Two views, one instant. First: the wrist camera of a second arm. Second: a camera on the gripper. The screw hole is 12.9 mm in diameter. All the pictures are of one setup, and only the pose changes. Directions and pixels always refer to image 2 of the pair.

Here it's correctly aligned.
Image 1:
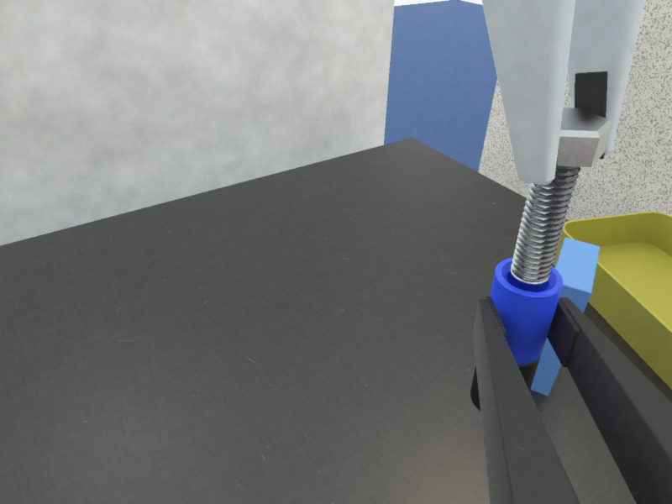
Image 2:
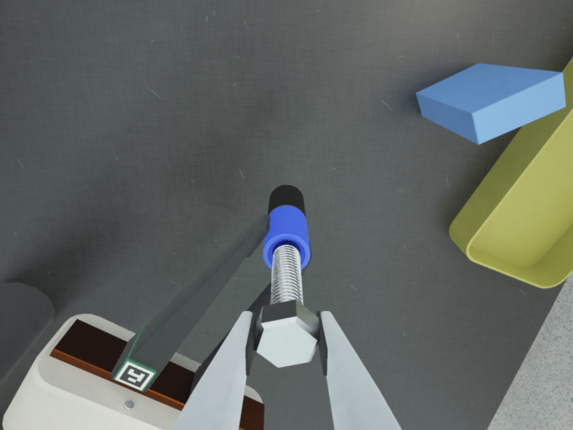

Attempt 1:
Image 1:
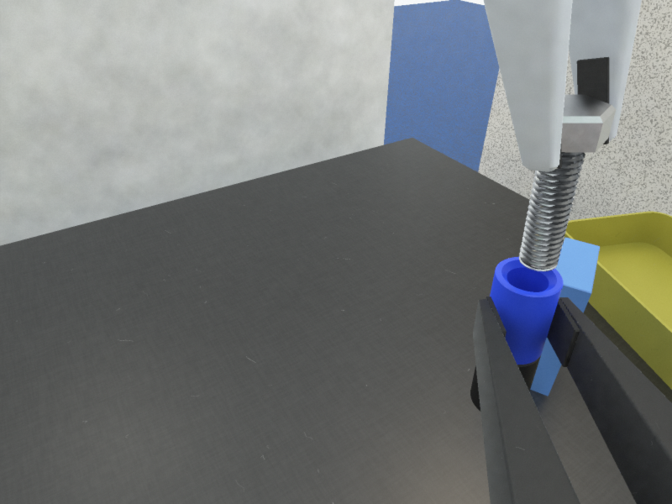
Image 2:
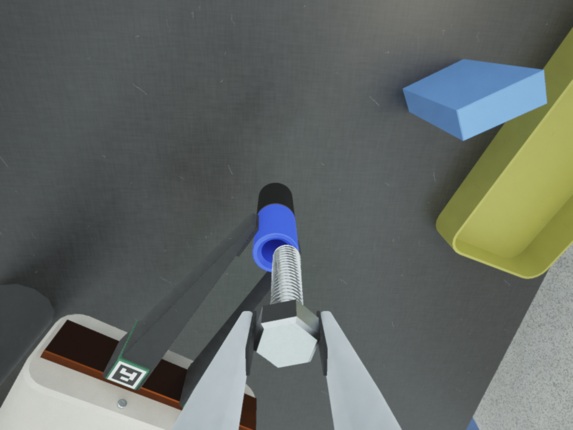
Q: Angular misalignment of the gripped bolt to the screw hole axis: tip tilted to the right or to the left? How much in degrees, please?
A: right, 2°
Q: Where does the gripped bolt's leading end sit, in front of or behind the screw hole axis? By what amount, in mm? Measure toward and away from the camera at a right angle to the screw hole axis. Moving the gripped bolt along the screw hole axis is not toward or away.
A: in front, 0.7 mm
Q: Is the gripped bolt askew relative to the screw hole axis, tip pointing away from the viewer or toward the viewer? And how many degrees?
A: away, 1°
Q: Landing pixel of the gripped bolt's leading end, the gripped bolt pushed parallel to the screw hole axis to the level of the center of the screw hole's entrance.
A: (286, 252)
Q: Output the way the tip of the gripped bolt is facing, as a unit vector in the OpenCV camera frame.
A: [0.00, -0.43, 0.90]

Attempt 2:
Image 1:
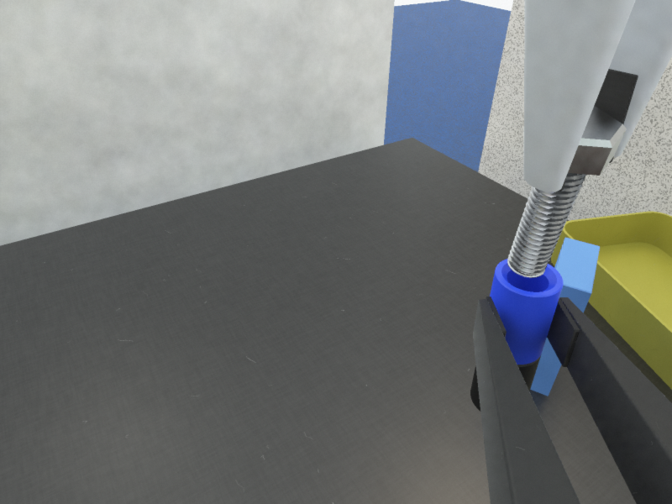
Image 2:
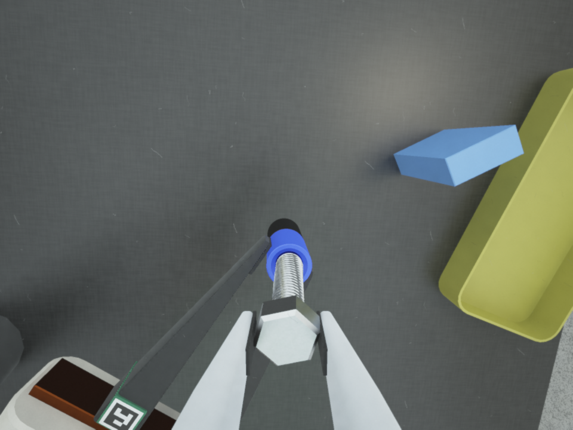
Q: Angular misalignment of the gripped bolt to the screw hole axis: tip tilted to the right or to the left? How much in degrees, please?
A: right, 6°
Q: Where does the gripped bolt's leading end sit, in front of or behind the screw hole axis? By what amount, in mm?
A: in front, 1.8 mm
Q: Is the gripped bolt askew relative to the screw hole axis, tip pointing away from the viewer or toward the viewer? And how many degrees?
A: toward, 7°
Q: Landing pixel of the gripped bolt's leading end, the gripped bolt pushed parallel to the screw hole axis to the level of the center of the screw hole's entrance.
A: (289, 262)
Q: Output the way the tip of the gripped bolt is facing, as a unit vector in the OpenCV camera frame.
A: [0.03, -0.32, 0.95]

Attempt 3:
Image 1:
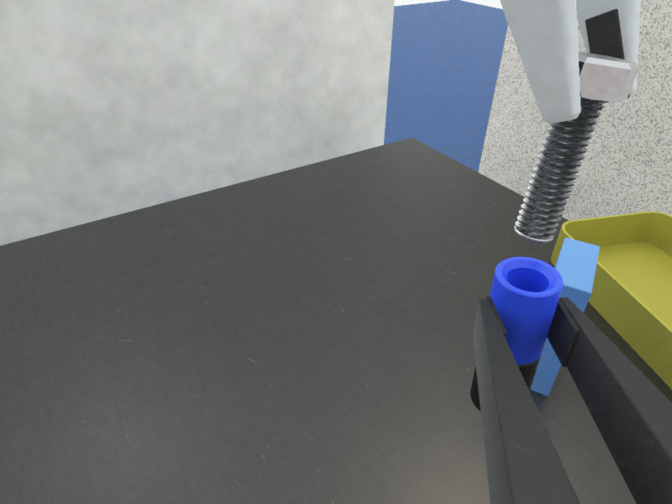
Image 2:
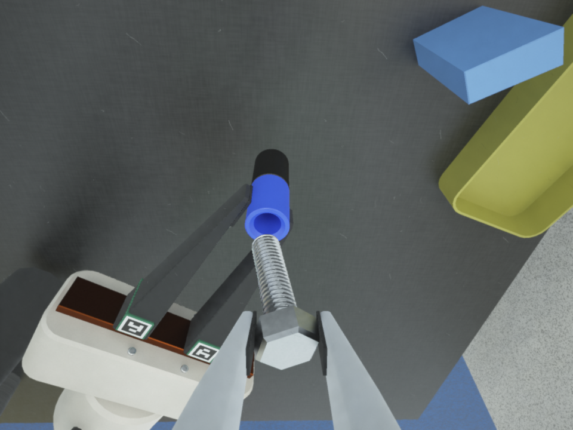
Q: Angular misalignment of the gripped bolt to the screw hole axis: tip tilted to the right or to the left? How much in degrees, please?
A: left, 11°
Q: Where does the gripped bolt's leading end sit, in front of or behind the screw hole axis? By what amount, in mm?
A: in front, 2.0 mm
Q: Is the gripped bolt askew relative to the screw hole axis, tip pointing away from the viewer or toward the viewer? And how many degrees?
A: away, 1°
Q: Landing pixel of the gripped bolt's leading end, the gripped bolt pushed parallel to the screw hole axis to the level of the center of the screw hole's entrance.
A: (266, 223)
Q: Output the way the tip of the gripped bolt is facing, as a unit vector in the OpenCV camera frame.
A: [-0.19, -0.58, 0.79]

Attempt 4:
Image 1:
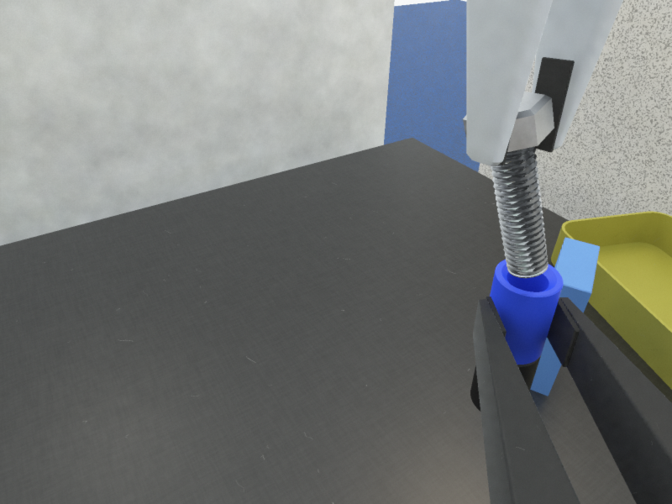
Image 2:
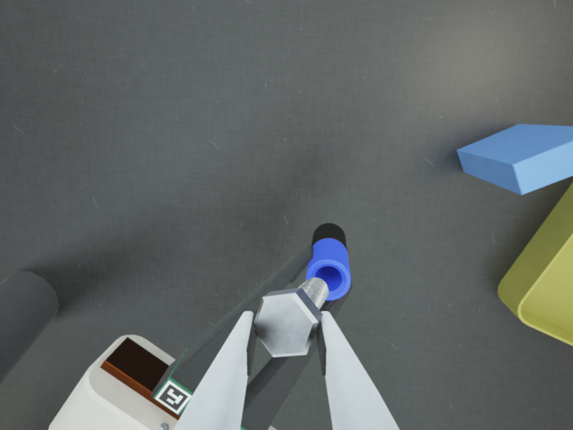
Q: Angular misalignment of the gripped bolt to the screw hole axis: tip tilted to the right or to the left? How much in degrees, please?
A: right, 10°
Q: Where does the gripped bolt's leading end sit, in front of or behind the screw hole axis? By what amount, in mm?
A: behind, 1.9 mm
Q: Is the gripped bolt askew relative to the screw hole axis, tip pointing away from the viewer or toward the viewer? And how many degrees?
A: away, 14°
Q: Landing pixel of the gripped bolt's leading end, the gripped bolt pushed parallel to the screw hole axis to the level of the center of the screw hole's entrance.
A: (316, 283)
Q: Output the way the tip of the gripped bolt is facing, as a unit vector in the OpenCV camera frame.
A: [0.28, -0.01, 0.96]

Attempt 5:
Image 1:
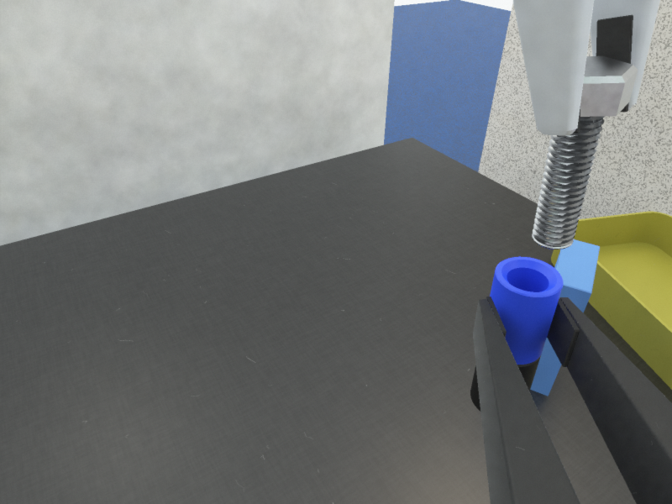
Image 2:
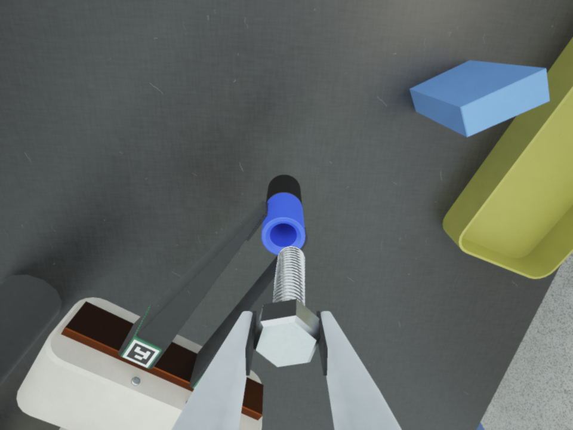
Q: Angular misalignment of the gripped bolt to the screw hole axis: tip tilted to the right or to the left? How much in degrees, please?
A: right, 3°
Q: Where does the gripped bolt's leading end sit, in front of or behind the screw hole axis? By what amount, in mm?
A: behind, 2.4 mm
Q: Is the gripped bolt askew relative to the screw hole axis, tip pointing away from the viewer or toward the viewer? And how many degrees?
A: away, 1°
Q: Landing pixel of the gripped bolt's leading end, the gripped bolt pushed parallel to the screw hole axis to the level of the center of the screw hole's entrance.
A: (290, 241)
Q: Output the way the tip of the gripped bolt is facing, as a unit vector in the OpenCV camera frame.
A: [0.05, -0.41, 0.91]
